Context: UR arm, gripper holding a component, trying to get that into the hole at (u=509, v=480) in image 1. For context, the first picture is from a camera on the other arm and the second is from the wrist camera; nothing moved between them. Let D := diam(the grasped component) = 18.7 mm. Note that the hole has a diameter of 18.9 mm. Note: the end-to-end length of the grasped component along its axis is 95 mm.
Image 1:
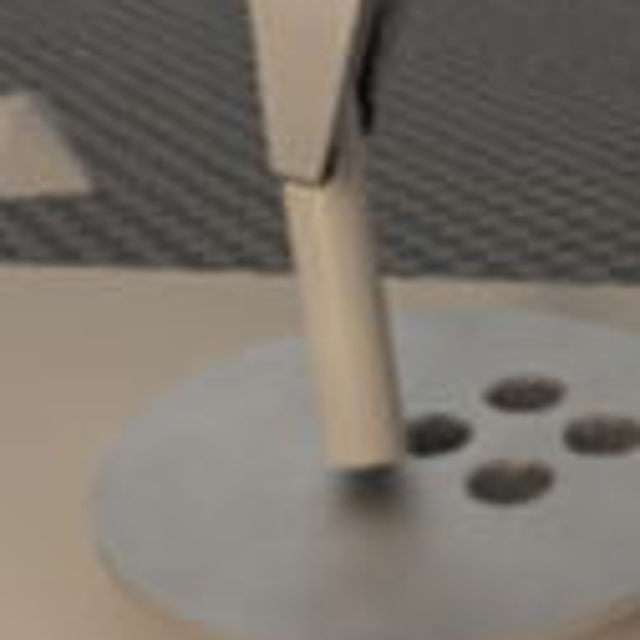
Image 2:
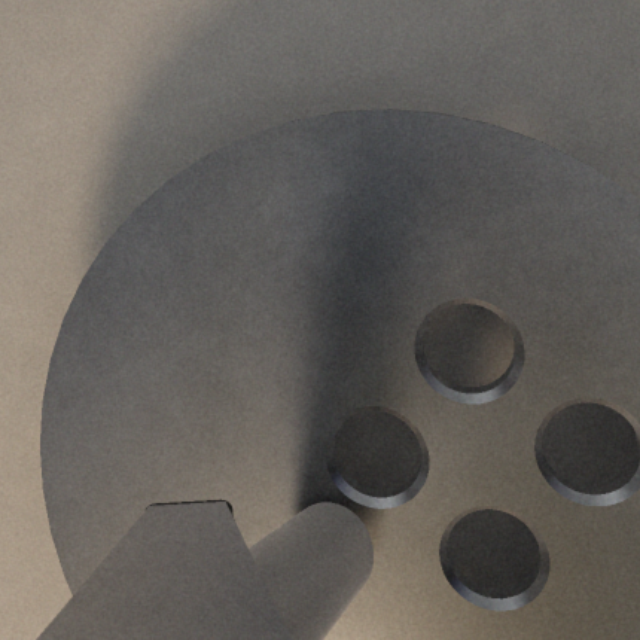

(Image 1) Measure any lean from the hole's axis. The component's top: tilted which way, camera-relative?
Away from the camera.

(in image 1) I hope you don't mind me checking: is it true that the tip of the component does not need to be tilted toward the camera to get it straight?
Yes

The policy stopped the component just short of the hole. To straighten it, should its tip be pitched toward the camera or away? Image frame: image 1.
Its tip should be pitched away from the camera.

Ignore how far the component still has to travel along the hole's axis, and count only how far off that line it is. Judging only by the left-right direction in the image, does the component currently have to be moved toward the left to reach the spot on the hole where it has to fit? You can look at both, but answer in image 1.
No

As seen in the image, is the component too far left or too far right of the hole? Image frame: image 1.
Too far left

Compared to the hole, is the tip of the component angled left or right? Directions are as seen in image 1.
Right.

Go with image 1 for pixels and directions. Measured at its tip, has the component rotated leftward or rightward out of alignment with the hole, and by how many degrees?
Rightward, 2°

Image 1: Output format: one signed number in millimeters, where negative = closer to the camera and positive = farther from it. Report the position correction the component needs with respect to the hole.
-10.3

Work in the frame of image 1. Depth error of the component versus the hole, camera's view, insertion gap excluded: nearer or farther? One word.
farther

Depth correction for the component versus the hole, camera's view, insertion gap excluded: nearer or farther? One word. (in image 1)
nearer
